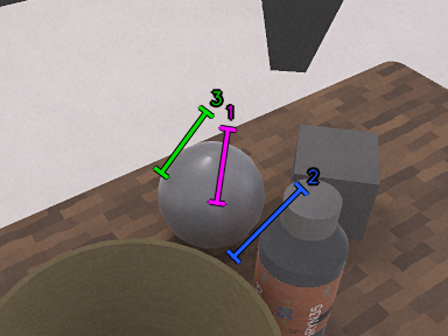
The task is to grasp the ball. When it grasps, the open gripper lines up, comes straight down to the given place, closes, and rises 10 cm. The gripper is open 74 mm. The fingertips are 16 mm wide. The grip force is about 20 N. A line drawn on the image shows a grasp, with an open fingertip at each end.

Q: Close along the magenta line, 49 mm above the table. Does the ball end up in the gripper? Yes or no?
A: No
